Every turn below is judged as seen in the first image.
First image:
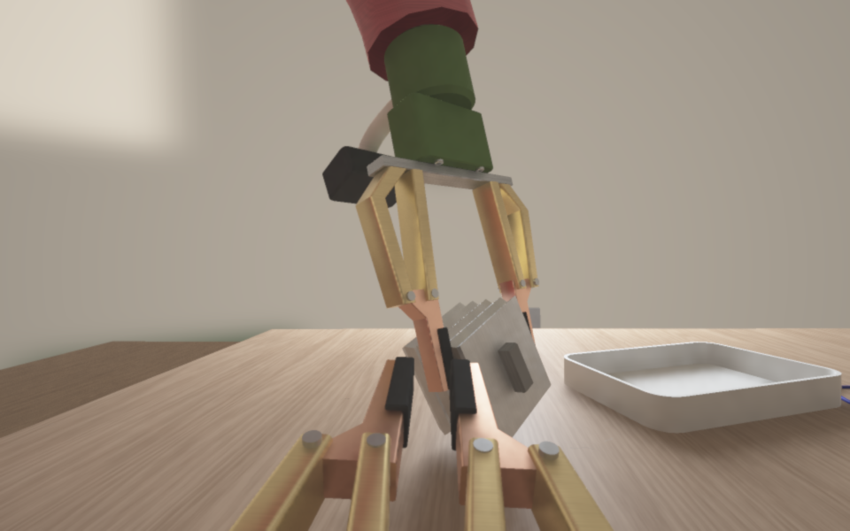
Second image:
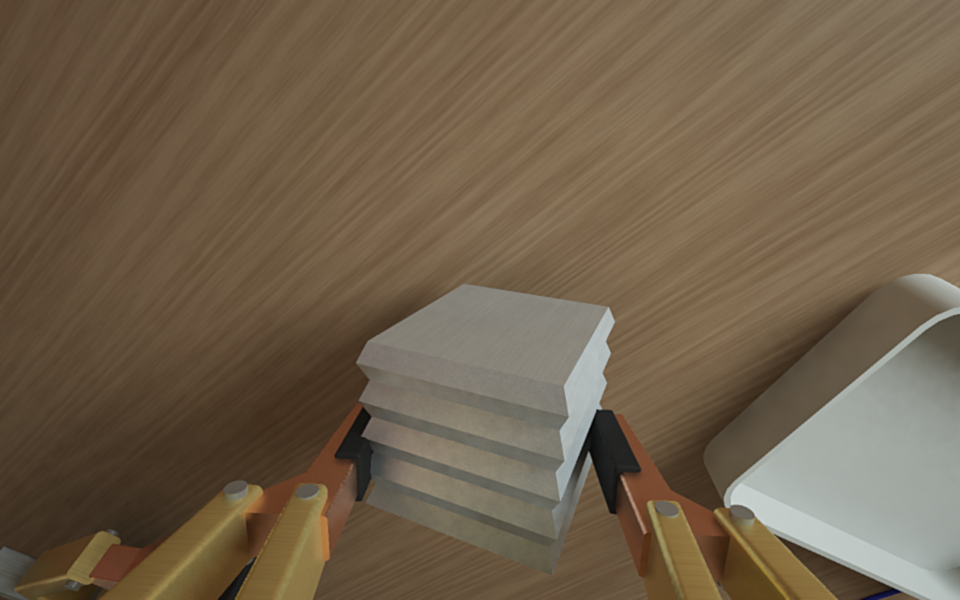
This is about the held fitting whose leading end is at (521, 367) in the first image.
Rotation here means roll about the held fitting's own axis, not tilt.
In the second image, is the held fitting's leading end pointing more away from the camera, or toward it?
away
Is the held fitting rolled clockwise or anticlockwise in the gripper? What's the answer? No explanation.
anticlockwise
